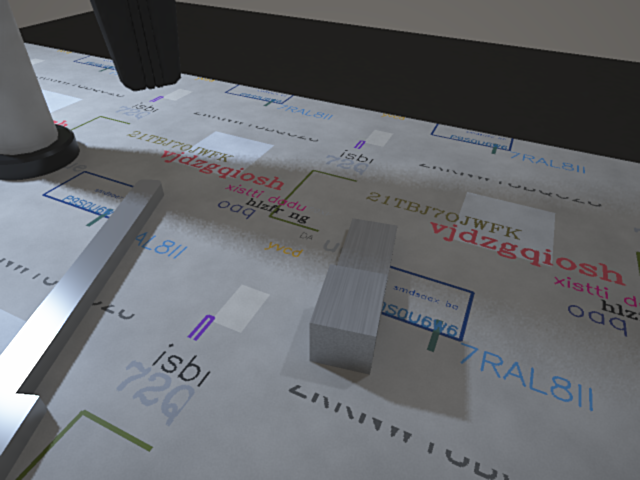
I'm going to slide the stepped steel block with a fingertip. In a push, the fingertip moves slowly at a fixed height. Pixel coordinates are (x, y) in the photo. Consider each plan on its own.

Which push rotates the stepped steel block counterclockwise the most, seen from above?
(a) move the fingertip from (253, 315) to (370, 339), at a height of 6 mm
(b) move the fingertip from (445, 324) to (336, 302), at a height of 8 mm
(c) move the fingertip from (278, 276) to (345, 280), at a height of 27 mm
(a)
